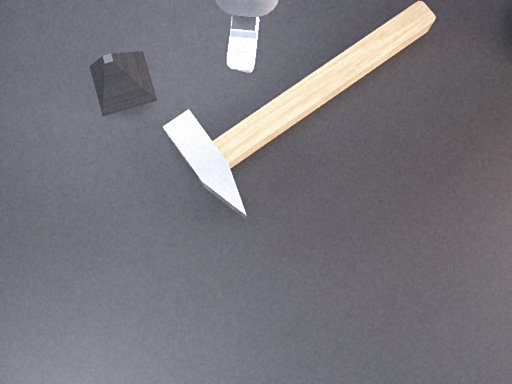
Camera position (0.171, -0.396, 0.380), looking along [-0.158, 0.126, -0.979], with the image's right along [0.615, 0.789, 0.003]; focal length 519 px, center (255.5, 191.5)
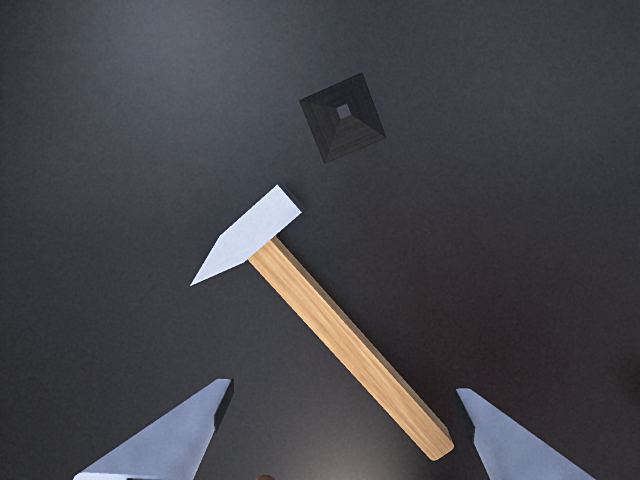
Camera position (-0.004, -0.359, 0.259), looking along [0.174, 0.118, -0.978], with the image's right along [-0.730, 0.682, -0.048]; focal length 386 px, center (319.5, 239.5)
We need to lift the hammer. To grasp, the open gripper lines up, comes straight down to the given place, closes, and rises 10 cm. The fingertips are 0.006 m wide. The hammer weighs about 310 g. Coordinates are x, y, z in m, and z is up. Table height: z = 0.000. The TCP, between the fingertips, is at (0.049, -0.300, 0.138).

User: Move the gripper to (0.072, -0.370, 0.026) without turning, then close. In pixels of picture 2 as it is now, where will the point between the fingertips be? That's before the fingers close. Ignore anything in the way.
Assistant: (237, 230)

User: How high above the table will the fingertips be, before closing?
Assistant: 0.026 m

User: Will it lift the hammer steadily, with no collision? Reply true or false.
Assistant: false

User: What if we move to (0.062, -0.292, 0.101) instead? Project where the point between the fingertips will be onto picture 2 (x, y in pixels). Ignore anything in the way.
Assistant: (332, 371)

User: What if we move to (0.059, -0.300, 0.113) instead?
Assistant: (323, 369)

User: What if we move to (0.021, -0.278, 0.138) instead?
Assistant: (445, 384)

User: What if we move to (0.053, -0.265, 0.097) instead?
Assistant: (385, 394)

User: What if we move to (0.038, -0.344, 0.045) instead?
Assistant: (302, 228)

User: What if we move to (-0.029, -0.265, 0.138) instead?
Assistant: (591, 320)
